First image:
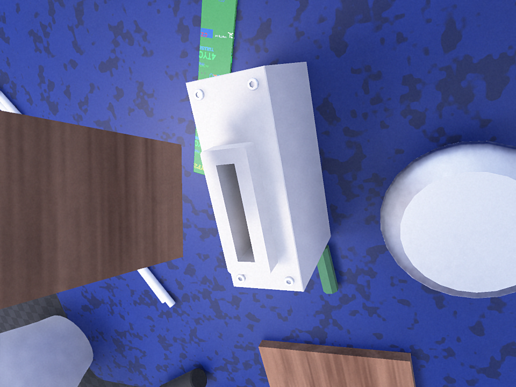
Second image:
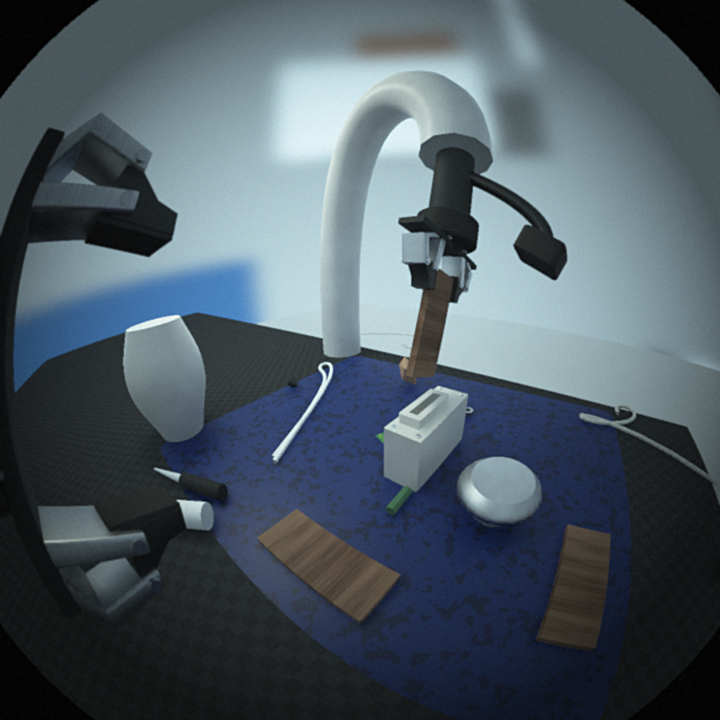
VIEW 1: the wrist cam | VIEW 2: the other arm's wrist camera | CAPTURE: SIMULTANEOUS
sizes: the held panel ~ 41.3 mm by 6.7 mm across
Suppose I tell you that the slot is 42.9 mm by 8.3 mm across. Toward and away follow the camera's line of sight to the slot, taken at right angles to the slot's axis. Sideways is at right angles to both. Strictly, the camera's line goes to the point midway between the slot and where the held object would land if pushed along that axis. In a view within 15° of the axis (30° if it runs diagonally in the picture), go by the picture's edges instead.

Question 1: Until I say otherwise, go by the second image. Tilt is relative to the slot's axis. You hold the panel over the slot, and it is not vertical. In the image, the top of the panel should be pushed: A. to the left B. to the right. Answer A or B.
A
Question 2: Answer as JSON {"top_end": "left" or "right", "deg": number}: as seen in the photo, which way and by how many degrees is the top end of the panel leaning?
{"top_end": "right", "deg": 10}
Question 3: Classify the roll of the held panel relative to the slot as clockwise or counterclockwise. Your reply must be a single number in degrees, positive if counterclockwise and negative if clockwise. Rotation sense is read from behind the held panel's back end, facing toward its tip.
-2
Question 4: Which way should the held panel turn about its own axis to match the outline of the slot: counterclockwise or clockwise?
Counterclockwise
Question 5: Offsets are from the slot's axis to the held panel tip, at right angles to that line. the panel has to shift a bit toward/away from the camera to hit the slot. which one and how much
toward, 18.6 mm
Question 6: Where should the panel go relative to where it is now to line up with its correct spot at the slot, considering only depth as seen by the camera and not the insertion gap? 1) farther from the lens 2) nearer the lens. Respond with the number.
2
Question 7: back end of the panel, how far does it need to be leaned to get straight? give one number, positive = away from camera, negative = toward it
-16°
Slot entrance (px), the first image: (236, 215)
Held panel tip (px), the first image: (175, 200)
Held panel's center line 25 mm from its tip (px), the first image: (125, 203)
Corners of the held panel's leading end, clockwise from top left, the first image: (167, 145), (181, 144), (183, 256), (168, 255)
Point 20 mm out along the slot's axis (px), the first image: (211, 237)
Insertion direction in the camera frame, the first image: [0.39, -0.34, 0.86]
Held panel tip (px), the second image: (420, 376)
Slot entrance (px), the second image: (426, 403)
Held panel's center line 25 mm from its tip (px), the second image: (426, 349)
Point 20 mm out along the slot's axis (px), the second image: (427, 382)
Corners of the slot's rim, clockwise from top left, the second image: (408, 412), (433, 392), (441, 394), (417, 415)
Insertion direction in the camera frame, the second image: [0.05, 0.94, 0.35]
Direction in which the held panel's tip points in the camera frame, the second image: [-0.19, 0.97, 0.12]
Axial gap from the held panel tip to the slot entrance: 17.1 mm
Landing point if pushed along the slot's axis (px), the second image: (419, 393)
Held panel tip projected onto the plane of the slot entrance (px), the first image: (199, 185)
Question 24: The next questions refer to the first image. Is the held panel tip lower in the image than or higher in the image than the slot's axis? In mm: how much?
18.6 mm higher
